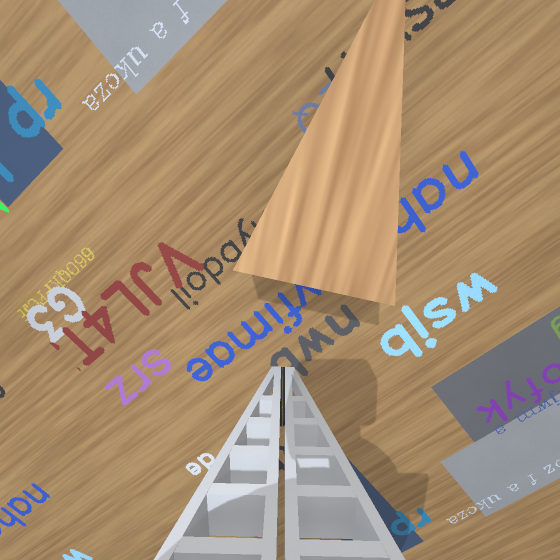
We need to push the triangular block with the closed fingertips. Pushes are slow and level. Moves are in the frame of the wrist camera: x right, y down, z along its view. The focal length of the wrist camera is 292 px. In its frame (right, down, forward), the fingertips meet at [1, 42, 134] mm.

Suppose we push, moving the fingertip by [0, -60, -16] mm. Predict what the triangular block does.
It slides, and turns clockwise by about 5° (seen from above).

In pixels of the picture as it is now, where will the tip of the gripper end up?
[282, 236]

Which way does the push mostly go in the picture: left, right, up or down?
up

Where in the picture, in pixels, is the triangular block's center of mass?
[332, 193]
